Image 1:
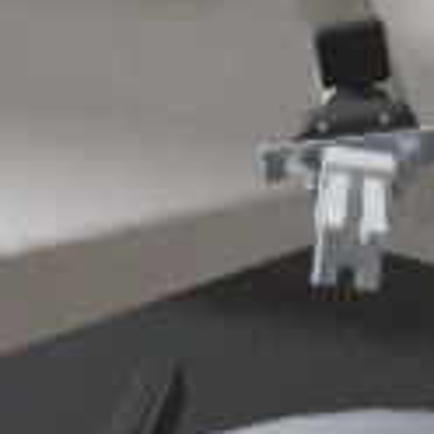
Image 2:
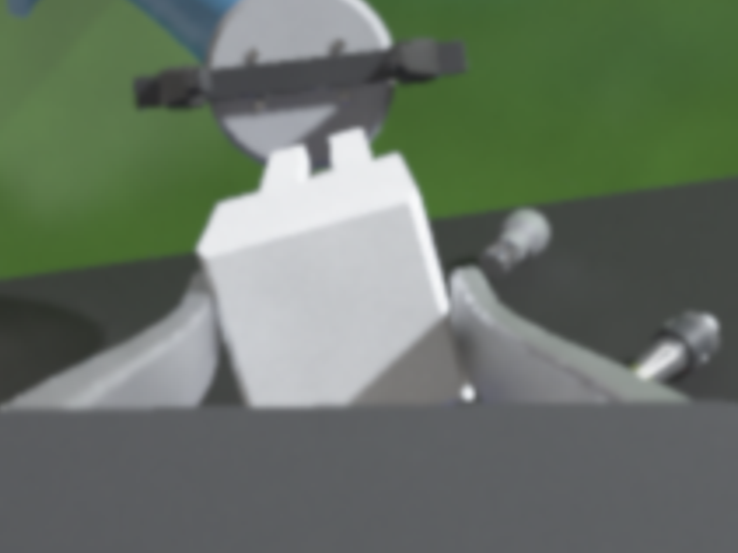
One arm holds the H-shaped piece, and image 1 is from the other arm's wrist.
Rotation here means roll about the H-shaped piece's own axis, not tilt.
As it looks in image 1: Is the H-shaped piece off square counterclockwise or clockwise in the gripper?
clockwise

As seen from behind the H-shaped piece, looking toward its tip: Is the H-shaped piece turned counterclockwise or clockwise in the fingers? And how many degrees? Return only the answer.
15° counterclockwise

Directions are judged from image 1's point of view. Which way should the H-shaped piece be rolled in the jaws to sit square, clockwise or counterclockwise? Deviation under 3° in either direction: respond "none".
counterclockwise

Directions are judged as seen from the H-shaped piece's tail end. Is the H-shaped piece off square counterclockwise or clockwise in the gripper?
counterclockwise
